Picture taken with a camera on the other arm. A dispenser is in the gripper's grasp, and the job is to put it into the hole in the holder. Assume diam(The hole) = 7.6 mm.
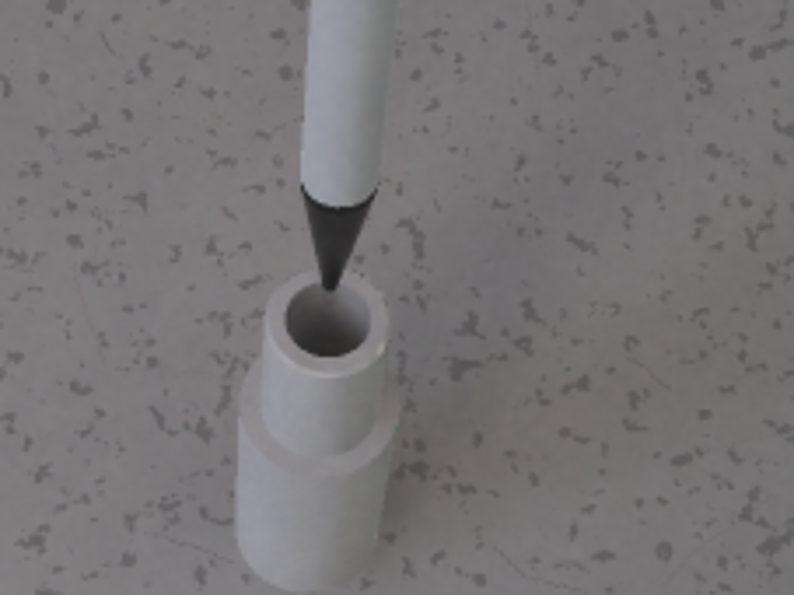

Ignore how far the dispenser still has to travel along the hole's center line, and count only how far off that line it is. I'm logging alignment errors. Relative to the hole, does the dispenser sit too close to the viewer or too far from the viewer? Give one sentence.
It sits too far from the viewer.
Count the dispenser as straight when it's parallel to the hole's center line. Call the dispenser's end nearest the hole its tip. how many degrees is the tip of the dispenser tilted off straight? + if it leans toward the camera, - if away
+3°
